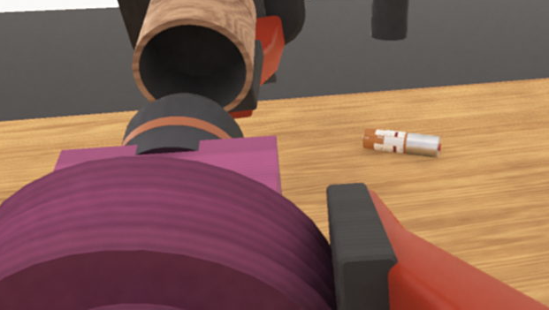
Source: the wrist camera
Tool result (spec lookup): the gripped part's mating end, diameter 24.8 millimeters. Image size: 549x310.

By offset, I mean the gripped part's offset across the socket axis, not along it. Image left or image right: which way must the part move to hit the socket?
Image left

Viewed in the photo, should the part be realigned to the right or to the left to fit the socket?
Left

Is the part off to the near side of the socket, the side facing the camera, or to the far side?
near
